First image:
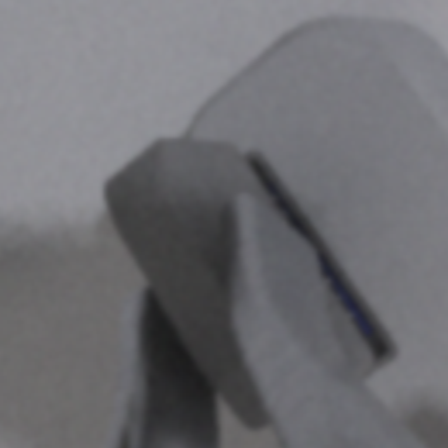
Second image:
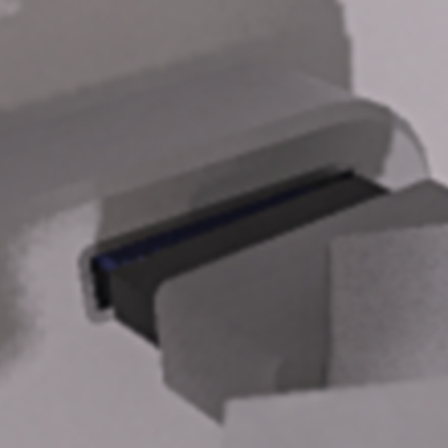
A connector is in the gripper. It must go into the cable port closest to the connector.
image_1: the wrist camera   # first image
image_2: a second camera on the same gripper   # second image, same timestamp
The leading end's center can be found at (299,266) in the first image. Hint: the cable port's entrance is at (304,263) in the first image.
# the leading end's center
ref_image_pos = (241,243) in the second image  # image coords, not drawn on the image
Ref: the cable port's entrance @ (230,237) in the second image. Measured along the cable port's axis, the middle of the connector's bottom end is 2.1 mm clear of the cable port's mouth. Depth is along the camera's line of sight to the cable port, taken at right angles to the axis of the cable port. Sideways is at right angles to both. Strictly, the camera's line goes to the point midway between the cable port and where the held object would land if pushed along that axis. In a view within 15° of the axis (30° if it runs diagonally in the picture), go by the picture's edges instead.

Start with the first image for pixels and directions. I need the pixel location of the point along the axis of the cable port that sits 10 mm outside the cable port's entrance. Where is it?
(275,275)
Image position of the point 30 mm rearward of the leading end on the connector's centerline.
(202,281)
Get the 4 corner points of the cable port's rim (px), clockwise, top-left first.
(223,182), (255,156), (390,350), (355,374)
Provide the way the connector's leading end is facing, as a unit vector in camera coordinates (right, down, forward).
[0.46, 0.06, 0.89]
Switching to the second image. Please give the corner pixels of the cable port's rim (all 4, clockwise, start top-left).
(88,256), (354,166), (359,219), (96,313)
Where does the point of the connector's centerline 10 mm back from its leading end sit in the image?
(301,276)
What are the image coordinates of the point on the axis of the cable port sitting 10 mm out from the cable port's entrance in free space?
(283,266)
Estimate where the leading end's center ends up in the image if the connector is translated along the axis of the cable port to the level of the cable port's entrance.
(230,237)
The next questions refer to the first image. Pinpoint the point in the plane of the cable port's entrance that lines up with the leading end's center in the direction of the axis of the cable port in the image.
(304,264)
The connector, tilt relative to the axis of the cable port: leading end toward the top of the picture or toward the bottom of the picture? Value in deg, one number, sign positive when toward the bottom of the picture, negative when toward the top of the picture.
4.7
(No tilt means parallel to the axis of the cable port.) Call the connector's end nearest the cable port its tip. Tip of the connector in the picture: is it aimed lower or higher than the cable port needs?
lower
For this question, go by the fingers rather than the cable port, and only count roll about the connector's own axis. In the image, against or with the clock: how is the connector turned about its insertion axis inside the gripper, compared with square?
with the clock
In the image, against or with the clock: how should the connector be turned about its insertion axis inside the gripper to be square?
against the clock
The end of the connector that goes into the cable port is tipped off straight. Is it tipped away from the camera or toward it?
away
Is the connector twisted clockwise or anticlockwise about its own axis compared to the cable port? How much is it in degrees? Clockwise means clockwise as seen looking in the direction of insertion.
0.0 degrees
